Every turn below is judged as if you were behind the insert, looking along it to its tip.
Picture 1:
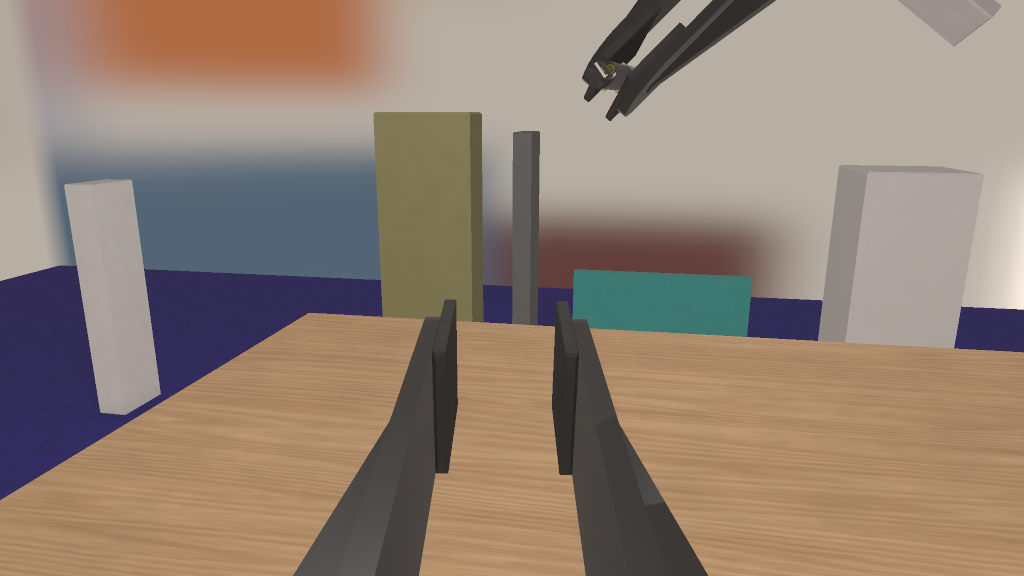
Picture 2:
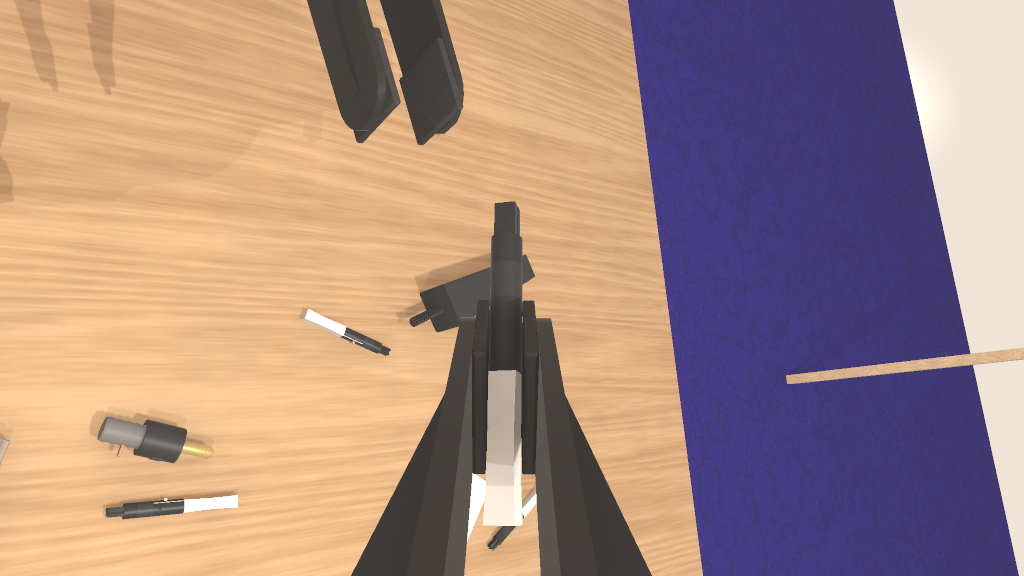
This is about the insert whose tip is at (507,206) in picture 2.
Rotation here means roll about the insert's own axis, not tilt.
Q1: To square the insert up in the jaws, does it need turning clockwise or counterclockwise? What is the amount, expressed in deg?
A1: 14° clockwise
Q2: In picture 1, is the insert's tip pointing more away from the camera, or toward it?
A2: Toward
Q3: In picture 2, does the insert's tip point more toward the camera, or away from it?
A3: Away
